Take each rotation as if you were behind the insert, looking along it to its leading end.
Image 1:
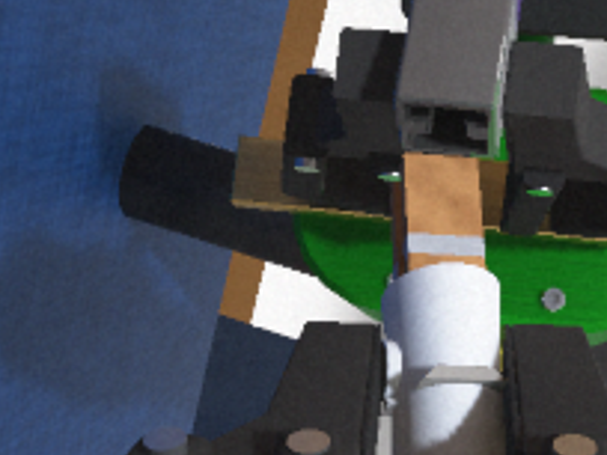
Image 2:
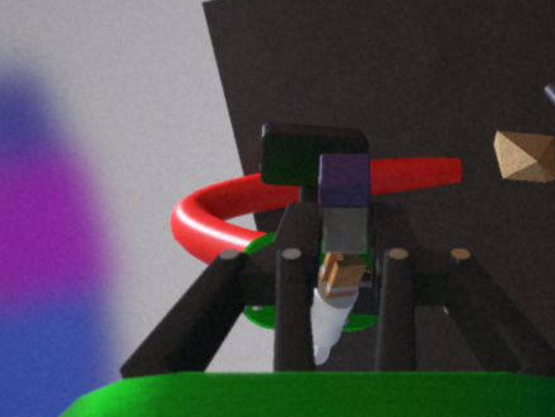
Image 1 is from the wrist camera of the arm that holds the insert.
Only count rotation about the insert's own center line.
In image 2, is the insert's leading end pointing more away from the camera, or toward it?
Toward
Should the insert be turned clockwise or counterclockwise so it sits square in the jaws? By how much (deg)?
13 deg counterclockwise
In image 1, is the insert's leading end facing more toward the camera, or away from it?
Away
